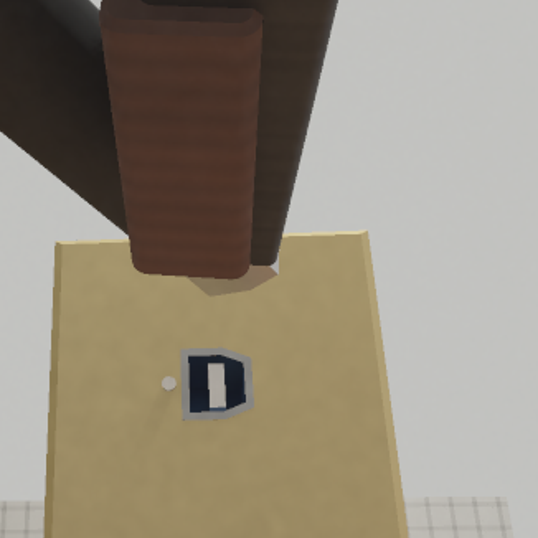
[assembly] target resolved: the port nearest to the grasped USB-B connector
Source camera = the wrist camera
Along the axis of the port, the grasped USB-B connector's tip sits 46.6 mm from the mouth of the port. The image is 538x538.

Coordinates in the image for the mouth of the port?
(216, 383)

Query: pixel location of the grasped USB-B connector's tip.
(246, 255)

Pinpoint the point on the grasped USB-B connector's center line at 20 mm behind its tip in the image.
(141, 156)

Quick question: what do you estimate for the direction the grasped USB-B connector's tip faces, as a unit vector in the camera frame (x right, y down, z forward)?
[0.52, 0.44, 0.73]

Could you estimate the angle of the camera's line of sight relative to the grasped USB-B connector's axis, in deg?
37

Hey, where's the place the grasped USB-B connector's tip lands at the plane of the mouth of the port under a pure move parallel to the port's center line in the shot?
(237, 421)

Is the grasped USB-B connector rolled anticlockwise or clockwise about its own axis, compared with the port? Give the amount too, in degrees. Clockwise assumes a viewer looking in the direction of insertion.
6 degrees clockwise

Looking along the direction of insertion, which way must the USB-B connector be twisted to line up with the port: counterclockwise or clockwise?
counterclockwise

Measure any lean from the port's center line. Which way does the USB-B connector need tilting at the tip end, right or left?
Left

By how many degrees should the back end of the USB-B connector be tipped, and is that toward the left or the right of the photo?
28°, toward the right.

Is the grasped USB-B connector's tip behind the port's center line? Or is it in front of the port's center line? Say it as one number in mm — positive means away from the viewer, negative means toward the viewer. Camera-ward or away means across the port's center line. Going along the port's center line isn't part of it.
-5

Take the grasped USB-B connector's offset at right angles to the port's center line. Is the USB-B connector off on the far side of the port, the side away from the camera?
No

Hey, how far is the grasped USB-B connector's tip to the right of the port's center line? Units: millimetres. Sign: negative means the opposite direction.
3
